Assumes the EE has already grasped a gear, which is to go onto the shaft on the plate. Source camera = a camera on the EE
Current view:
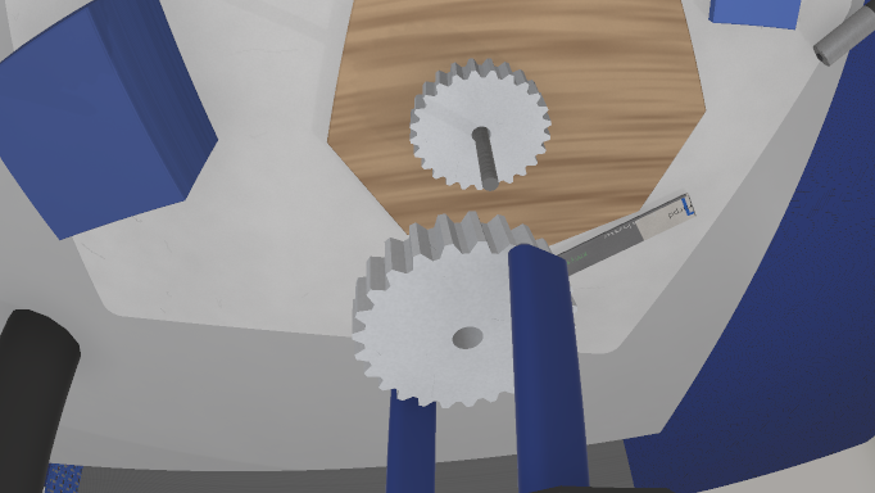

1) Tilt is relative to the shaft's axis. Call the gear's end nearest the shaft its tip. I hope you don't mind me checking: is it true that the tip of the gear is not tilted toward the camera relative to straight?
Yes
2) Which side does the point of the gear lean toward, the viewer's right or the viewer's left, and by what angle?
The viewer's left, 6°
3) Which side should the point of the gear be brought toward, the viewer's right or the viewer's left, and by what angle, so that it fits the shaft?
The viewer's right, 6°
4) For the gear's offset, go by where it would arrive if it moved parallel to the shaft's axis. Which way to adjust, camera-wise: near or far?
Far.
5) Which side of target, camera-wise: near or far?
Near.
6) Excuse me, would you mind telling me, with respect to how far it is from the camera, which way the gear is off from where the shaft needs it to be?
Too near the camera
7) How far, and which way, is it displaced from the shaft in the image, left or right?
11.9 mm left
